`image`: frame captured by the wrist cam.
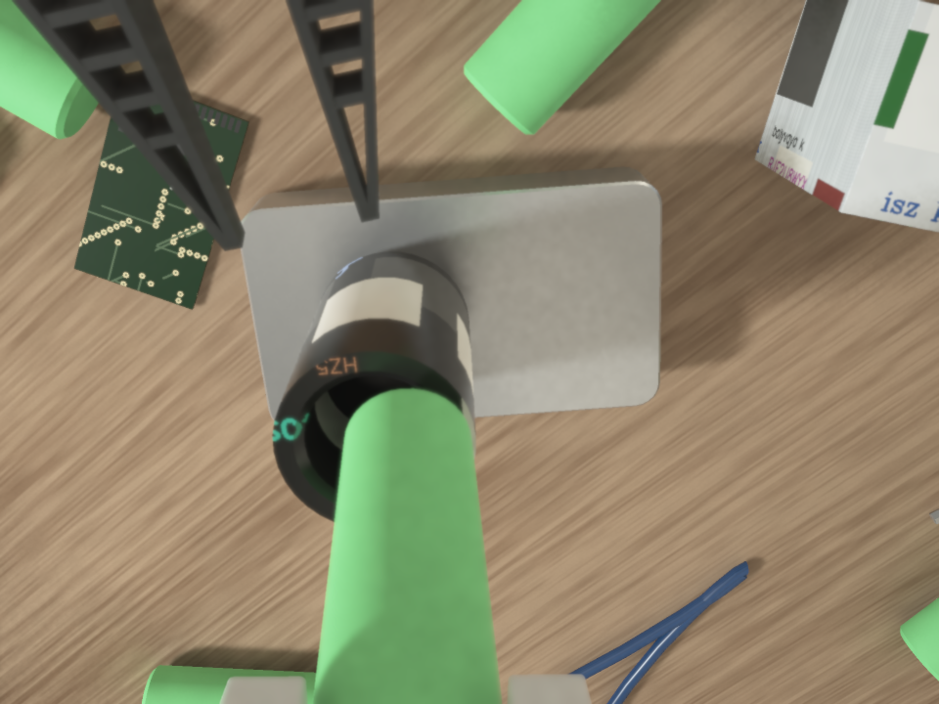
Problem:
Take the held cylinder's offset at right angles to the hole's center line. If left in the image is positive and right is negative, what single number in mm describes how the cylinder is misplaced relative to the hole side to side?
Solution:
-7.0 mm
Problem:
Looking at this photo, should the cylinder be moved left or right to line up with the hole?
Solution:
It should be moved left.
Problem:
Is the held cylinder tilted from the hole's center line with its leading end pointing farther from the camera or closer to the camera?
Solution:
closer
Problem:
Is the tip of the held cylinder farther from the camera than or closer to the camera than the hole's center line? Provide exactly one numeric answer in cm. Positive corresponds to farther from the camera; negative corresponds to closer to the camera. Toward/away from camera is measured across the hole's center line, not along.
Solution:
-0.47
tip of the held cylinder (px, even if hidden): (408, 440)
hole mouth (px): (374, 444)
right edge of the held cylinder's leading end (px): (463, 445)
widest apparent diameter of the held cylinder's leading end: 112 px
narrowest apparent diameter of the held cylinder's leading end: 94 px
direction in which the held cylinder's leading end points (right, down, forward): [-0.06, -0.45, 0.89]
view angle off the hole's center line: 29 degrees
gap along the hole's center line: 0.50 cm
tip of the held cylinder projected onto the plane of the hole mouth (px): (409, 429)
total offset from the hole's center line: 0.84 cm
